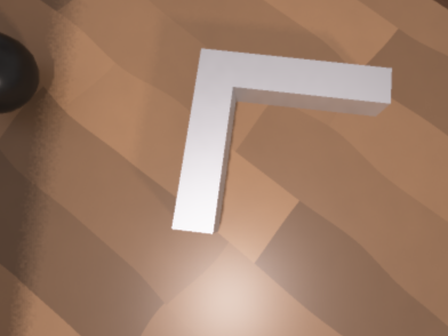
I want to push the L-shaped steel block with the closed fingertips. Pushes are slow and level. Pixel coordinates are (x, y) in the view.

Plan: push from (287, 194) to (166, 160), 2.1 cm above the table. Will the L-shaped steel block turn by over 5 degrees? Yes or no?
Yes
